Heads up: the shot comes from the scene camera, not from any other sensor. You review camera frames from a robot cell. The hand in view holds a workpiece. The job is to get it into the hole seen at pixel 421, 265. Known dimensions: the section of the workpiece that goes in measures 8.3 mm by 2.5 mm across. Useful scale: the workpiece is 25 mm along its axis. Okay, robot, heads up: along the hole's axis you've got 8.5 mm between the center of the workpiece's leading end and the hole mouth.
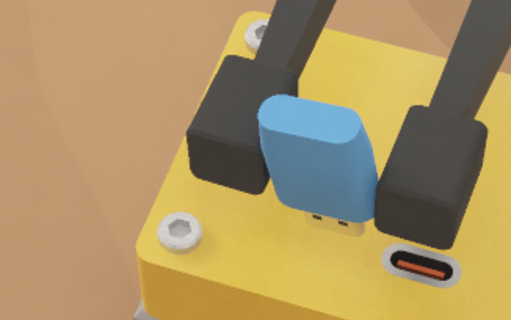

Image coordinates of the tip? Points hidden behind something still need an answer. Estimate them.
[336, 225]
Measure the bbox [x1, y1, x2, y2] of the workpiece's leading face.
[307, 212, 366, 237]
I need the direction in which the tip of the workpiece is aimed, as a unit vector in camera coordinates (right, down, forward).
[0.20, 0.49, 0.85]
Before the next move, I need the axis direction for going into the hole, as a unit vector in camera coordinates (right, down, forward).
[0.02, 0.54, 0.84]
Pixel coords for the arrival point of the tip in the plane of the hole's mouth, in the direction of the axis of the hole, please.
[333, 258]
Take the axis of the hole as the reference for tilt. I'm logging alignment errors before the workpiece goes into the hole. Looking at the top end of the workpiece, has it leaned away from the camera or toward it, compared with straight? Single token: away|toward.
toward
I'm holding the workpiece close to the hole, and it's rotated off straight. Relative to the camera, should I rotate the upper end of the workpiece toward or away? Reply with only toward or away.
away
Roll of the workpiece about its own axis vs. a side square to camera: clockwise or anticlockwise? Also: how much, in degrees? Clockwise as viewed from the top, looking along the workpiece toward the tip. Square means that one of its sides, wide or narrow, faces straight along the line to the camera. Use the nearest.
32 degrees clockwise
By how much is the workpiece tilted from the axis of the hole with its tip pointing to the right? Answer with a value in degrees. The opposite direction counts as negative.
10
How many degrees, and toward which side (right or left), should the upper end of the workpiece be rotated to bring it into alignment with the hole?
10° to the right
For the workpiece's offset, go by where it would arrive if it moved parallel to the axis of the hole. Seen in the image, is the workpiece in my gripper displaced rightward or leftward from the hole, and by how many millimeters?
Leftward, 12.2 mm
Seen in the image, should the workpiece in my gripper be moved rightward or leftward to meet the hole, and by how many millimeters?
Rightward, 12.2 mm
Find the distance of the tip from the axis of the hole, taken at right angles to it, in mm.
12.2
